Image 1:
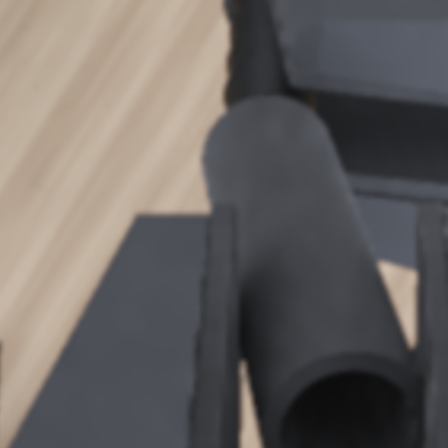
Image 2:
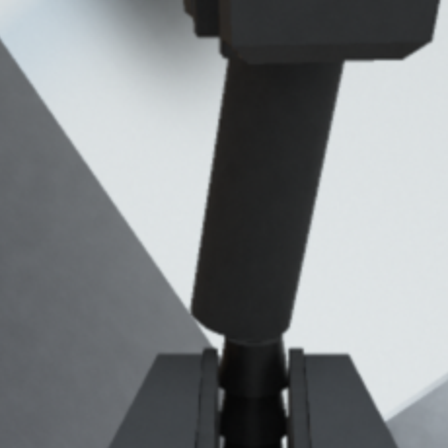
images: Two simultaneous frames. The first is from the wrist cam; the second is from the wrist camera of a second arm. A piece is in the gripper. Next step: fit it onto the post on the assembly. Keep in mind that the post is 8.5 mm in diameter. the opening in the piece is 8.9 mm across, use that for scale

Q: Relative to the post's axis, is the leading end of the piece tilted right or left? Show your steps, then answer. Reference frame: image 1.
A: Leading end at (266, 157)
30 mm back along its center line: (312, 311)
If it were straight, that would be at (257, 360)
The difference has a component of 52.7 px right
At about 13.74 px/mm, that's 52.7 / 13.74 = 3.8 mm
Its back end leans asin(3.8 / 30) = 7° that way, so its leading end points left
Answer: Left

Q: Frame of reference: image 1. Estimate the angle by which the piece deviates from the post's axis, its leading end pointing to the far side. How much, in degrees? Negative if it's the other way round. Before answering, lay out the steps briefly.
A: Leading end at (266, 157)
30 mm back along its center line: (312, 311)
If it were straight, that would be at (257, 360)
The difference has a component of 47.8 px to the near side
At about 11.36 px/mm, that's 47.8 / 11.36 = 4.2 mm
Its back end leans asin(4.2 / 30) = 8° that way, so its leading end points to the far side
Answer: 8

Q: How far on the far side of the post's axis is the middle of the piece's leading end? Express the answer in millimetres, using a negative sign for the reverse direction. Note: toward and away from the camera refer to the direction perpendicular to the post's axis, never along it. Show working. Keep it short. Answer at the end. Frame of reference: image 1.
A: Image 1: leading end at (266, 157), post at (268, 129)
Image 2: leading end at (240, 317), post at (254, 334)
Let g be the gap along the axis, d the offset away from image 1's camera, and s the offset to the right in image 1
s ≈ 0.0 mm
In image 1 it looks 2.5 mm out along the axis: 0.48 g + 0.88 d = 2.5
In image 2 it looks 2.0 mm out along the axis: 0.93 g - 0.06 d - 0.37 s = 2.0
Solving: g = 2.3 mm, d = 1.6 mm
Answer: 1.6
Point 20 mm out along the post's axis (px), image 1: (262, 252)
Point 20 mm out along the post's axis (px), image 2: (255, 158)
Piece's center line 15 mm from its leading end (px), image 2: (262, 191)
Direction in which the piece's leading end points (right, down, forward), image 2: [-0.16, 0.83, 0.53]
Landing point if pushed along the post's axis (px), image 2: (240, 335)
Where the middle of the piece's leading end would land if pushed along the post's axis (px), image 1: (267, 145)

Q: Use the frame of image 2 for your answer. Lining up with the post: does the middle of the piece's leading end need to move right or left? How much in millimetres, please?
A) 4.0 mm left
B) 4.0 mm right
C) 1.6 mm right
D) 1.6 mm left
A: C

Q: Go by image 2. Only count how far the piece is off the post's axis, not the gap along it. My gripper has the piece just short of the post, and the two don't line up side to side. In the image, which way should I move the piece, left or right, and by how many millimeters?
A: Right, 1.6 mm

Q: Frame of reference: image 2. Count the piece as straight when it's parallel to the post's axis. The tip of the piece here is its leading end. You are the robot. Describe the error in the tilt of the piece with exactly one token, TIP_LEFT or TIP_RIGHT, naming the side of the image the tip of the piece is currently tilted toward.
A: TIP_LEFT

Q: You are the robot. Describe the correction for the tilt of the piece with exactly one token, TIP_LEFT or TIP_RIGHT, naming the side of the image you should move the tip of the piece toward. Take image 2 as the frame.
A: TIP_RIGHT
